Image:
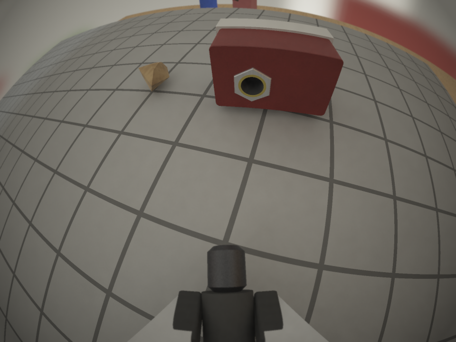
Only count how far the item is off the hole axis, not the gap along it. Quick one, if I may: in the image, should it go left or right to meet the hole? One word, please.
right
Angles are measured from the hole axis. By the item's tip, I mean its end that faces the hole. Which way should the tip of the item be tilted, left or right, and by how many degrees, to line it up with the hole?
Right, 10 degrees
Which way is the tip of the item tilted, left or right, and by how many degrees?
Left, 10 degrees
